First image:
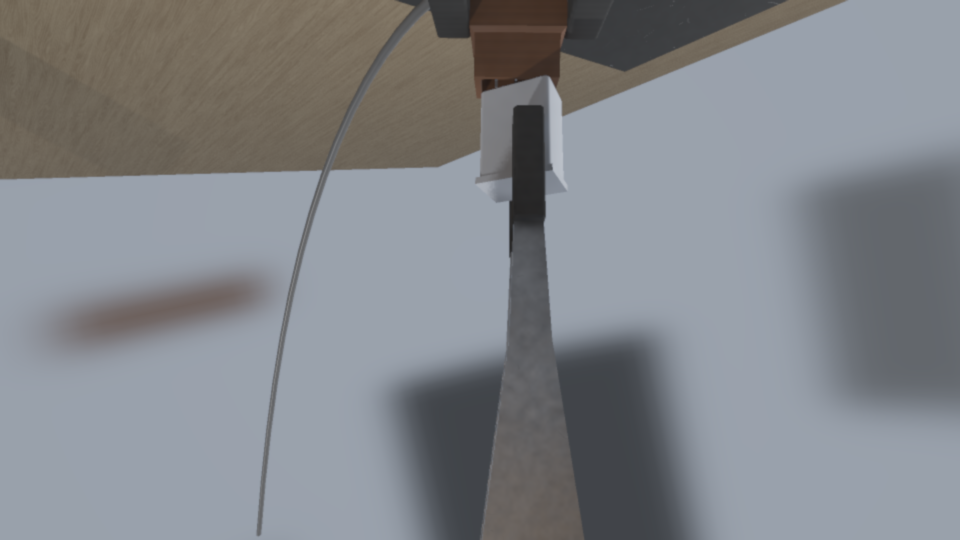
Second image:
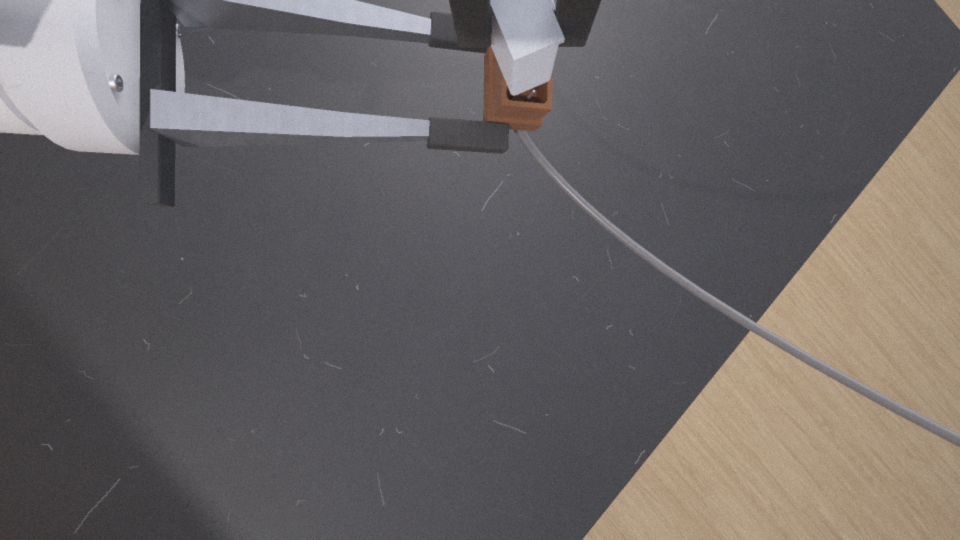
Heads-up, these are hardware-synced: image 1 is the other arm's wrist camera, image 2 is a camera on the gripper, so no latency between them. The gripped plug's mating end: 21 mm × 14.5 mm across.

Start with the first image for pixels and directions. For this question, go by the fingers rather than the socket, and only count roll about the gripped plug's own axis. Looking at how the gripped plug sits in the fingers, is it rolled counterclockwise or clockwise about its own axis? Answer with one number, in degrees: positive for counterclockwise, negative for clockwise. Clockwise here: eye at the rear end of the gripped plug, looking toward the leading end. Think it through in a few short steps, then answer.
Across its leading end, its midline runs from (489,105) to (555,88)
Square in the fingers, that would run from (486,97) to (556,97)
So it's rolled about 23° counterclockwise
=> 23
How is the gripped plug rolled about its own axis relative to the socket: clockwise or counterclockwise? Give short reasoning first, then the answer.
Across its leading end, its midline runs from (489,105) to (555,88)
Matched to the socket, that would run from (486,97) to (556,97)
So it's rolled about 23° counterclockwise
=> Counterclockwise
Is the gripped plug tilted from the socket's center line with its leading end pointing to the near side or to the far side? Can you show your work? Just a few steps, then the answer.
If it were straight, the gripped plug would be seen about 71° from end-on
It's seen about 56° from end-on
Its rear end leans 71 - 56 = 15° to the near side, so its leading end points to the far side
=> Far side
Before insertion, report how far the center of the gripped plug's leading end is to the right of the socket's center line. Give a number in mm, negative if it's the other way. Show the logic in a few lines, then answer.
Leading end at (521,97), socket at (515,88)
Gap along the axis ≈ 3.9 mm
Pushed straight in, it lands at (522,83)
Its miss has a component of 6.5 px right
Scale that way ≈ 3.29 px/mm
Offset = 6.5 / 3.29 = 2.0 mm
=> 2.0
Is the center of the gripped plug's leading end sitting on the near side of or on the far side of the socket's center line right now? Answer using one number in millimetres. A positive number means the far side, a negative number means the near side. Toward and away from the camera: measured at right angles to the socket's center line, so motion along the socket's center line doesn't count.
-3.9
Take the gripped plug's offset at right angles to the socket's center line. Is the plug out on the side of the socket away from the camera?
No
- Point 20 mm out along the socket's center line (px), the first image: (513,153)
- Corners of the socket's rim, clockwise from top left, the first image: (480,79), (552,79), (547,97), (481,96)
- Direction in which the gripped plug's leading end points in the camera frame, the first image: [0.02, -0.97, 0.24]
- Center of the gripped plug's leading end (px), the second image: (520,59)
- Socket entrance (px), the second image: (527,71)
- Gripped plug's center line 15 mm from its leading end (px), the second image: (521,38)
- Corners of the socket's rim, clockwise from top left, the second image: (507,37), (548,42), (547,104), (506,100)
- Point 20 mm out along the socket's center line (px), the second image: (547,45)
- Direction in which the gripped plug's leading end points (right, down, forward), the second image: [0.05, 0.00, 1.00]
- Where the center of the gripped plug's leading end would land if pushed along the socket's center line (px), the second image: (516,64)
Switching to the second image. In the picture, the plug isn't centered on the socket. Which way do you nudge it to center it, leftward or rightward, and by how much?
Rightward, 3.9 mm
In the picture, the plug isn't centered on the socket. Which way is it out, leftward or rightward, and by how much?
Leftward, 3.9 mm
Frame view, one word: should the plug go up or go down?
down
